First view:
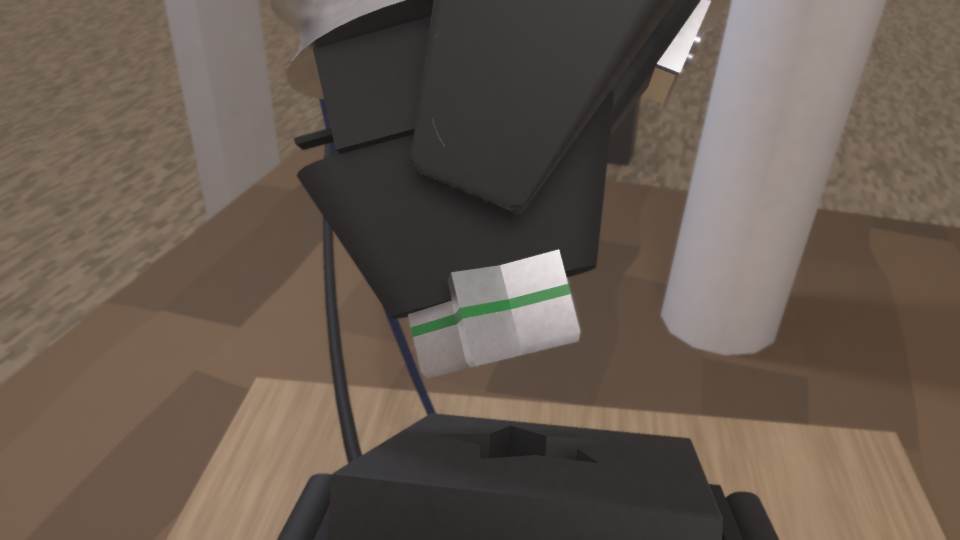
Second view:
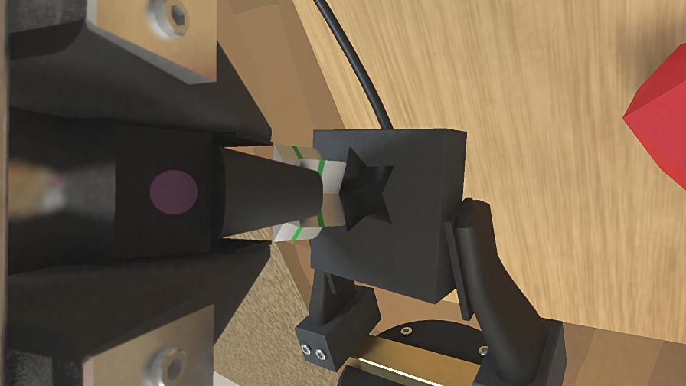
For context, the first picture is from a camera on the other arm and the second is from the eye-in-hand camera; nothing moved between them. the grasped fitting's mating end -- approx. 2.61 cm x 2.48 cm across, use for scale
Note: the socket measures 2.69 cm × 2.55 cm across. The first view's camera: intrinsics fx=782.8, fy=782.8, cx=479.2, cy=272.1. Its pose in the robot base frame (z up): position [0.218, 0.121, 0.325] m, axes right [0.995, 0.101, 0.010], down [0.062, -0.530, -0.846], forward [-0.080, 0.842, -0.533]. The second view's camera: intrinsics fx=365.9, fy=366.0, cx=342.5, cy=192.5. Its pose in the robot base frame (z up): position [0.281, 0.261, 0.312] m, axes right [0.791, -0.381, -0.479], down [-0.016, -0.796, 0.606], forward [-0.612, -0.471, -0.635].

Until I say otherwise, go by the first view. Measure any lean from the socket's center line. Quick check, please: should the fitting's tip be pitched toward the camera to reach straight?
No
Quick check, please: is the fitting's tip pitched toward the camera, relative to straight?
Yes
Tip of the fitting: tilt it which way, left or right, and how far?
18° to the left
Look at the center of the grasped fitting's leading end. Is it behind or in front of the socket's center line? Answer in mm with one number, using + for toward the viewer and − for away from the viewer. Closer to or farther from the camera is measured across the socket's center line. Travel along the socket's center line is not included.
-0.3
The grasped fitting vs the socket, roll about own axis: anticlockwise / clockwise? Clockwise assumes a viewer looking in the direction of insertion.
Anticlockwise
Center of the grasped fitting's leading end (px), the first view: [509, 358]
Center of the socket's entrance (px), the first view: [525, 443]
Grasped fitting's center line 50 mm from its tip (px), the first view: [434, 52]
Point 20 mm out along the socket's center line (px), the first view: [533, 311]
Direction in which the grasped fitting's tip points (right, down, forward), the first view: [0.24, 0.96, -0.12]
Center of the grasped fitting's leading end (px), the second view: [324, 193]
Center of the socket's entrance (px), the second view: [359, 191]
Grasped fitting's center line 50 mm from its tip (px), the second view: [113, 191]
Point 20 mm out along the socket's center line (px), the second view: [315, 196]
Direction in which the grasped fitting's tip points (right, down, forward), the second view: [0.82, 0.01, 0.57]
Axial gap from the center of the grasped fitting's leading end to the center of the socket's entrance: 12.6 mm
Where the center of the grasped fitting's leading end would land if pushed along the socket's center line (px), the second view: [351, 190]
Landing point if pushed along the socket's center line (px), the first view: [504, 441]
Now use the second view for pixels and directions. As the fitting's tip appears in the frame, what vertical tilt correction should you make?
Tip tilted up
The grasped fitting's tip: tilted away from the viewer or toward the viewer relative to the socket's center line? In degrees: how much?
Toward, 17 degrees
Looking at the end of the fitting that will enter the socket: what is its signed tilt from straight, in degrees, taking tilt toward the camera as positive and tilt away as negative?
17°
